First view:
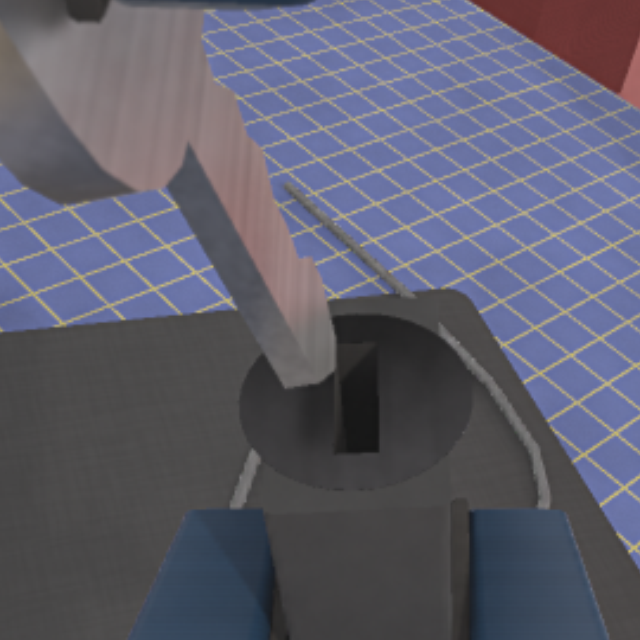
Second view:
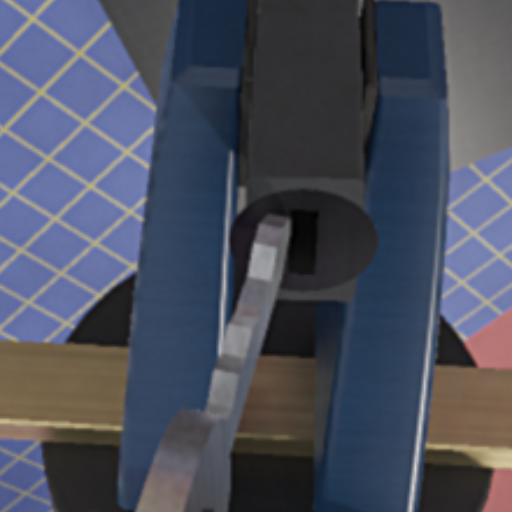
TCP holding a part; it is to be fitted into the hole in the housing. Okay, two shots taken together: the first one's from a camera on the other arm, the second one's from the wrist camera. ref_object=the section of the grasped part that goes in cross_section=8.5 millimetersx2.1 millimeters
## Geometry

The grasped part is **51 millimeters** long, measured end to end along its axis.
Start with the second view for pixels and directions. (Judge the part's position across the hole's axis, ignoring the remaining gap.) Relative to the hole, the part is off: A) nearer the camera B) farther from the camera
A

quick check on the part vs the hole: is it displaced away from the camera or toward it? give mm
toward the camera, 3 mm

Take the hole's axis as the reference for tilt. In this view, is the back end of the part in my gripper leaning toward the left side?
Yes

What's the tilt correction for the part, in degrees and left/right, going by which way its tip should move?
12° left

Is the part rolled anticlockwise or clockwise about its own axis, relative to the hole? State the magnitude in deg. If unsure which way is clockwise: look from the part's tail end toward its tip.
clockwise, 1 degree

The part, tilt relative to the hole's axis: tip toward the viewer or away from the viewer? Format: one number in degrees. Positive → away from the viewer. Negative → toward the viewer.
-7

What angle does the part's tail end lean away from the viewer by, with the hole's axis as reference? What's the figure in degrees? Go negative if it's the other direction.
7
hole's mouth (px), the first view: (356, 396)
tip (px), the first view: (318, 355)
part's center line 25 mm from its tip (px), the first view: (157, 50)
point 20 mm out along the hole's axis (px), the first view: (331, 129)
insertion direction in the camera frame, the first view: [0.00, 0.68, 0.73]
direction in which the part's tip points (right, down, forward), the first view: [0.21, 0.56, 0.80]
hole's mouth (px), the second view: (302, 242)
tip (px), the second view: (278, 224)
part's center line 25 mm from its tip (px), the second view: (207, 458)
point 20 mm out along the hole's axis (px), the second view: (299, 413)
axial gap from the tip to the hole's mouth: 1 mm
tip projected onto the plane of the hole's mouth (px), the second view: (278, 220)
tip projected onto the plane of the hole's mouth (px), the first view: (319, 361)

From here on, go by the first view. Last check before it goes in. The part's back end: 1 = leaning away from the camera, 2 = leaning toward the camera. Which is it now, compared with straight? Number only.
2
